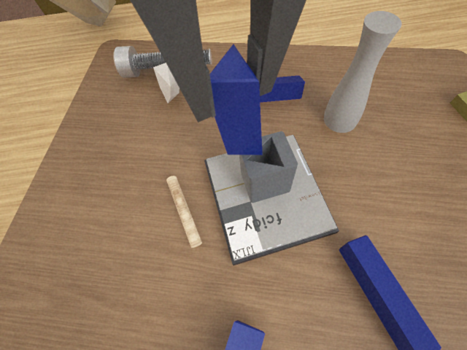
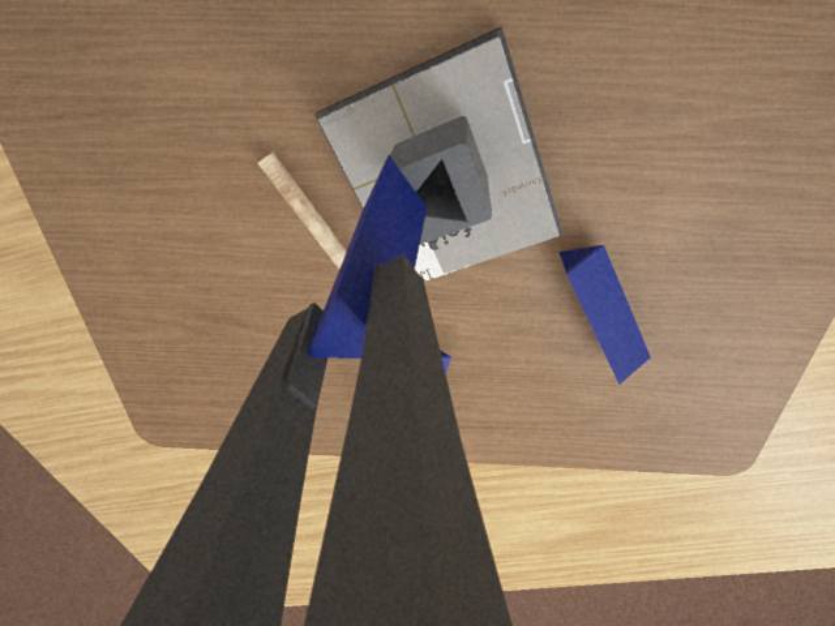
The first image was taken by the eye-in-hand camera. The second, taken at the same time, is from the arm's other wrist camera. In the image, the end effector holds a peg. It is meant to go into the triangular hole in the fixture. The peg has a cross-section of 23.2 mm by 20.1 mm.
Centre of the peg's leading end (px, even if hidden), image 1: [245, 146]
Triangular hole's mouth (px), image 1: [267, 154]
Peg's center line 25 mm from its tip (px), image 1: [242, 127]
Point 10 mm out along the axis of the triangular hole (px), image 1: [267, 145]
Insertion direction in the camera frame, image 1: [0.05, 0.46, 0.89]
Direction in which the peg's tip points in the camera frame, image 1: [0.10, 0.34, 0.94]
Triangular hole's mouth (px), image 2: [436, 198]
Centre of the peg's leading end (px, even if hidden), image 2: [393, 189]
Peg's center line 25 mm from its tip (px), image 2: [381, 227]
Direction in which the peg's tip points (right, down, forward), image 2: [0.10, -0.65, 0.75]
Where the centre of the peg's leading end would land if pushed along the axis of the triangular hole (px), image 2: [394, 187]
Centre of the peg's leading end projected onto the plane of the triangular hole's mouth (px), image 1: [245, 147]

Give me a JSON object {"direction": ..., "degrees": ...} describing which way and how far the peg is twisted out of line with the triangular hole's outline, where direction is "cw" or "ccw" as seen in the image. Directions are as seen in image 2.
{"direction": "ccw", "degrees": 10}

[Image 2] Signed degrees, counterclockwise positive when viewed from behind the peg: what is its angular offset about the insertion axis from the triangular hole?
+10

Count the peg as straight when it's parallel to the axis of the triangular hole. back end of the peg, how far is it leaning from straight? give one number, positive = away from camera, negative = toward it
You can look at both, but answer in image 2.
+8°

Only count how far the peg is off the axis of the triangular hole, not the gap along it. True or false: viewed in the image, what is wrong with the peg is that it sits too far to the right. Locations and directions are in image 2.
False

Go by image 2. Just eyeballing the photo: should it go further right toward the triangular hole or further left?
It should go further right.

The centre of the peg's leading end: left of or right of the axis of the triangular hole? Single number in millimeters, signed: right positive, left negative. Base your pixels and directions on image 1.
-14.6

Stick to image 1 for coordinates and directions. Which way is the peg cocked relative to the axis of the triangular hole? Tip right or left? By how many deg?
2 deg right

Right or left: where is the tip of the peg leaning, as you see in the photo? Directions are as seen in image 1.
right
